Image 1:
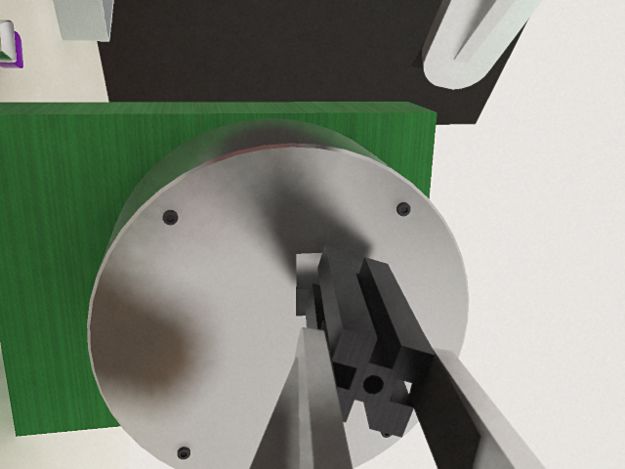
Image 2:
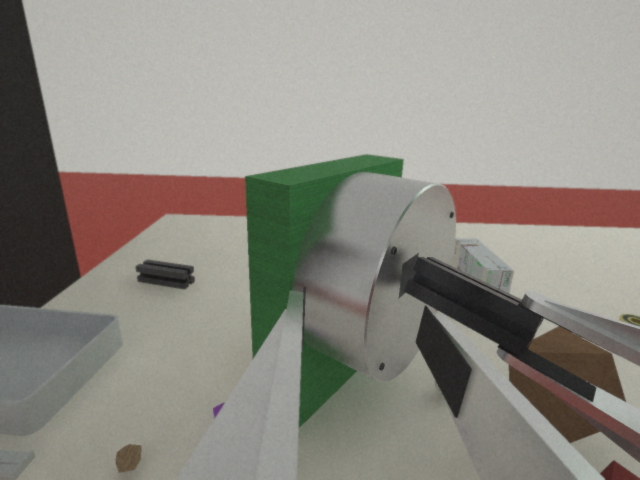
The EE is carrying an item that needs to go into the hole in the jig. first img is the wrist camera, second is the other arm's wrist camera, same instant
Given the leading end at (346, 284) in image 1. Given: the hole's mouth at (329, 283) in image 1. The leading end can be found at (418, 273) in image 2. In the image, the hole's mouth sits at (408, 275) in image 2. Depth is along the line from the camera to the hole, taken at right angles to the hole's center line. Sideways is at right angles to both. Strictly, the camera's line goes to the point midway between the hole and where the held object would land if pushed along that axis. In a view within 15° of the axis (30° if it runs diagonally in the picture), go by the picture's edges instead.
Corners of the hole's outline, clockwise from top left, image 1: (296, 254), (363, 250), (360, 311), (295, 316)
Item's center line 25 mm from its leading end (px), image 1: (354, 316)
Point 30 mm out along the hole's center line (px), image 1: (353, 329)
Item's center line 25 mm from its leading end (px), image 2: (461, 295)
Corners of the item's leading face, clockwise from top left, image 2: (418, 257), (432, 256), (418, 288), (403, 291)
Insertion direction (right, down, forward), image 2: [-0.80, -0.23, 0.55]
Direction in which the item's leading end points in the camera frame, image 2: [-0.74, -0.39, 0.55]
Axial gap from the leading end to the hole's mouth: 6.2 mm
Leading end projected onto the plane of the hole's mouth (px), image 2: (407, 270)
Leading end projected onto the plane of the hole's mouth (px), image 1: (341, 276)

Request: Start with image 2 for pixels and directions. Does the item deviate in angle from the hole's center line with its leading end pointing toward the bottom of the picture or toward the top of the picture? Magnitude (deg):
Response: Up, 10°

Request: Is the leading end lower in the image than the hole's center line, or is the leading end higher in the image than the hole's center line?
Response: Higher

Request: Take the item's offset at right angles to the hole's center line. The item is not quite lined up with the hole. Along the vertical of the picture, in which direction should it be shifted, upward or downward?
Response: Downward

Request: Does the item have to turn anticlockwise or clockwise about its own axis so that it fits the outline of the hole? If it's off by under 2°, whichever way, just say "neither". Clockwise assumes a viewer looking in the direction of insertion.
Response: Anticlockwise

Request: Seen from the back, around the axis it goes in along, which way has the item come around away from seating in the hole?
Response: Clockwise

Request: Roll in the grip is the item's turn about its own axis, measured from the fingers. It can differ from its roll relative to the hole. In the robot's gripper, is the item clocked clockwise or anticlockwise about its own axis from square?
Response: Clockwise

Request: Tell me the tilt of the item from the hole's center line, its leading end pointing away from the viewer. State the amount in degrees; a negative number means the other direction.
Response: 0

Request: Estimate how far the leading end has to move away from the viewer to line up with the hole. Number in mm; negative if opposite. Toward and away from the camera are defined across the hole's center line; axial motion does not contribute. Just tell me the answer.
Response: 3.7

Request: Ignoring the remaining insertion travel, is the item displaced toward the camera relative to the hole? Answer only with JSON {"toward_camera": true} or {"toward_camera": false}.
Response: {"toward_camera": true}
